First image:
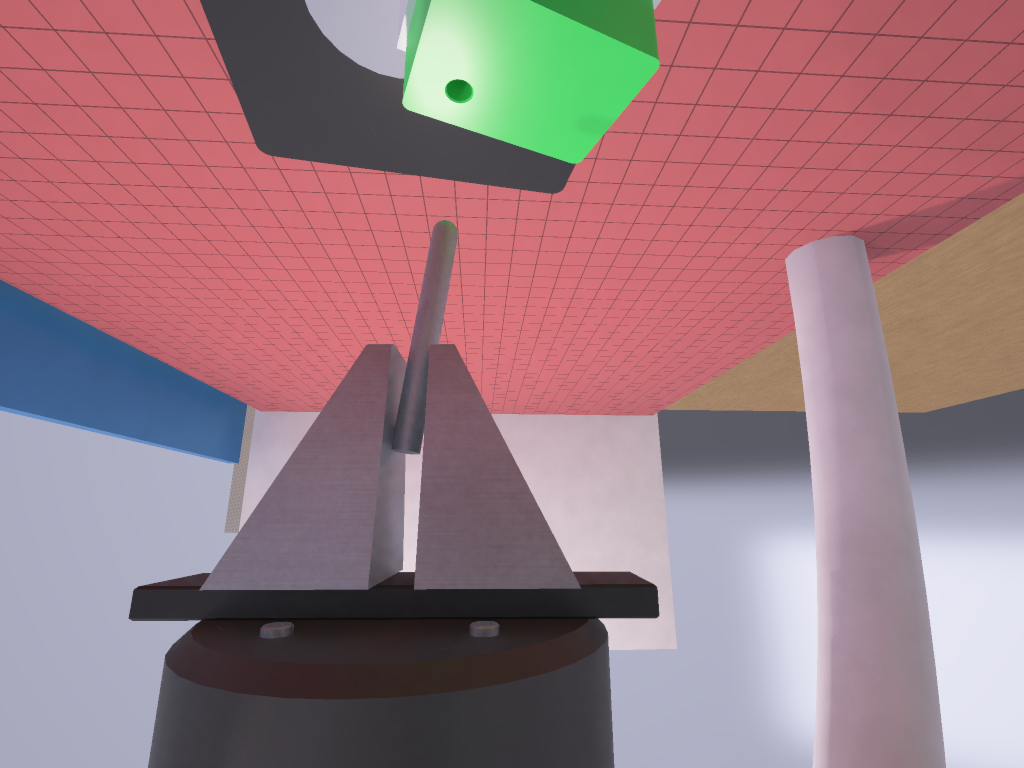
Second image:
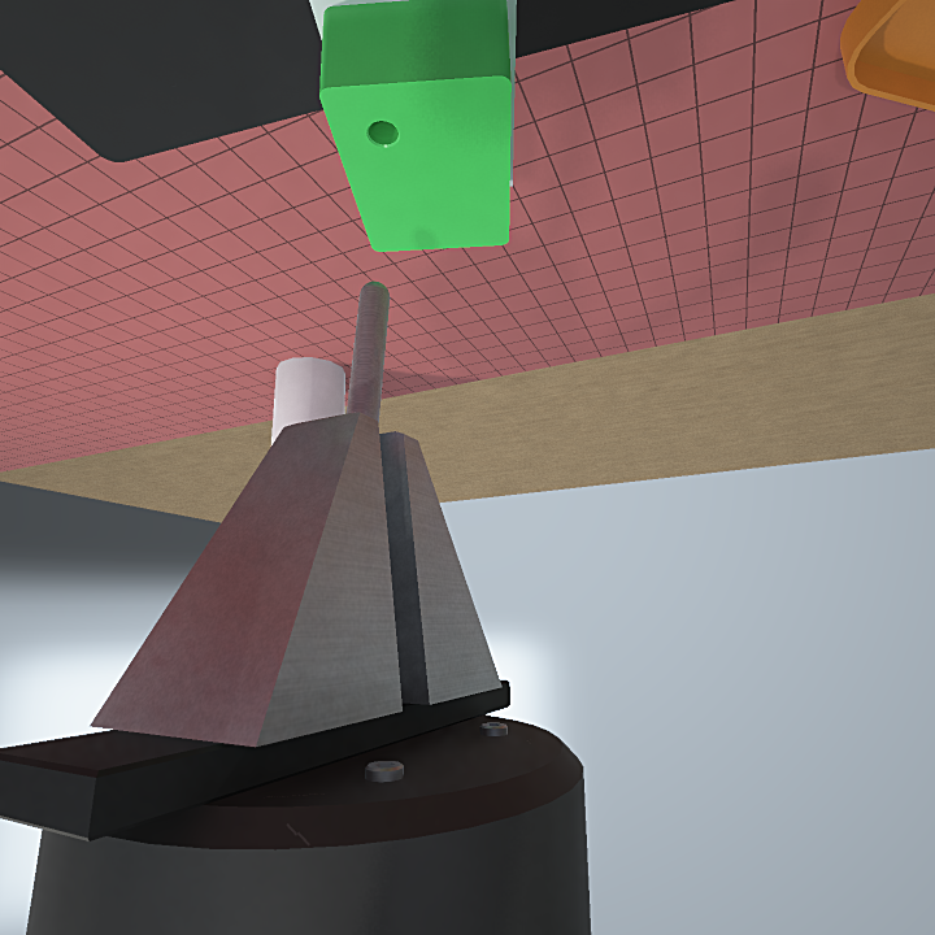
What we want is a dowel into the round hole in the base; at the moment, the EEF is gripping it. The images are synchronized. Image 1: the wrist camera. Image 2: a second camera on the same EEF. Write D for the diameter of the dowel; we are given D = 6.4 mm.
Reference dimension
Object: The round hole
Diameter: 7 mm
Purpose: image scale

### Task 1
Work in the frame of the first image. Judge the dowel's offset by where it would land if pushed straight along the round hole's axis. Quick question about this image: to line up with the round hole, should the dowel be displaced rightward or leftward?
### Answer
It should be displaced rightward.
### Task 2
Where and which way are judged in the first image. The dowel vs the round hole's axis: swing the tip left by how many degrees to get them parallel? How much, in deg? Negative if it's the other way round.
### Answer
7
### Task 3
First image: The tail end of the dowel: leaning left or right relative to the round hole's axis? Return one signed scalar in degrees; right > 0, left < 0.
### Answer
-7
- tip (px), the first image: [447, 222]
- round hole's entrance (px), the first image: [459, 91]
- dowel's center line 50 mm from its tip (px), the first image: [411, 416]
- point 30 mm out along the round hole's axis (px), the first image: [456, 185]
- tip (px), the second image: [376, 284]
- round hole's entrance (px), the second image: [383, 134]
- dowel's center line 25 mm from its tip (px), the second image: [365, 387]
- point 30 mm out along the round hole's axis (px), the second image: [381, 245]
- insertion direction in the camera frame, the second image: [-0.02, -0.97, 0.26]
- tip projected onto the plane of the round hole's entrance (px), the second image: [379, 128]
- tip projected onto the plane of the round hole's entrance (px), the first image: [451, 91]
